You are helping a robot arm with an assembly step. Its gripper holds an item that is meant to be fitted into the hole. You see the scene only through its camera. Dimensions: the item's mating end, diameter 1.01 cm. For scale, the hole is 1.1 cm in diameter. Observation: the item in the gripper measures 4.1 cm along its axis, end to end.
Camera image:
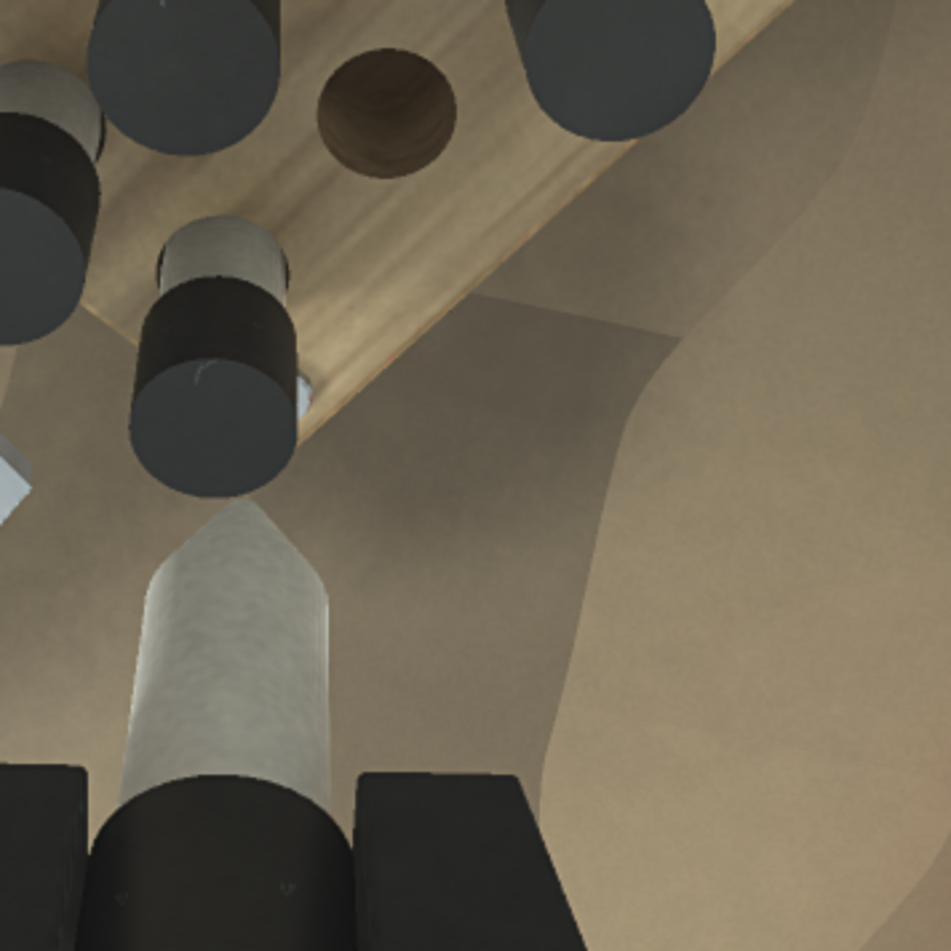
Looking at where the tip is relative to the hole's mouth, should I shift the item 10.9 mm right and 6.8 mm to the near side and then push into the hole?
No. Swing the item's back end 3 deg to the far side, pivoting on its tip. Then make that move, and push it straight in.

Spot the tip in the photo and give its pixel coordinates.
(242, 516)

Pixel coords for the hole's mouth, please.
(386, 115)

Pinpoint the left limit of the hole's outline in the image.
(316, 117)

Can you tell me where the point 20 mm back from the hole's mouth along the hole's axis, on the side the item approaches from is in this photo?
(401, 233)

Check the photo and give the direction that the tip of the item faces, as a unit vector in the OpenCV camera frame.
[-0.03, -0.51, 0.86]

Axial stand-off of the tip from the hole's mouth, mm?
42.5 mm

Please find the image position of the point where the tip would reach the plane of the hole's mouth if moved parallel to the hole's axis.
(252, 198)

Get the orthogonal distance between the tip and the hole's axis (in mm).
12.9
